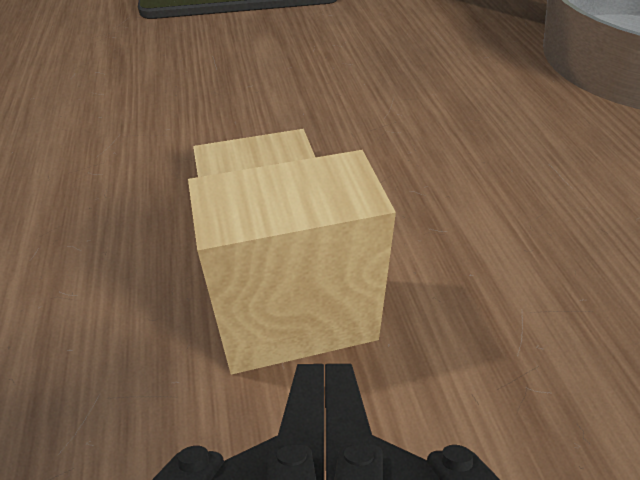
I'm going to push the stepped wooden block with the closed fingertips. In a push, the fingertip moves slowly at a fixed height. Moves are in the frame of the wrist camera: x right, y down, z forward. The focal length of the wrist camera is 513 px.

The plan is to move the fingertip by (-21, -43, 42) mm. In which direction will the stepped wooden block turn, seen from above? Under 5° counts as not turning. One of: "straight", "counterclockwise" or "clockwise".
clockwise
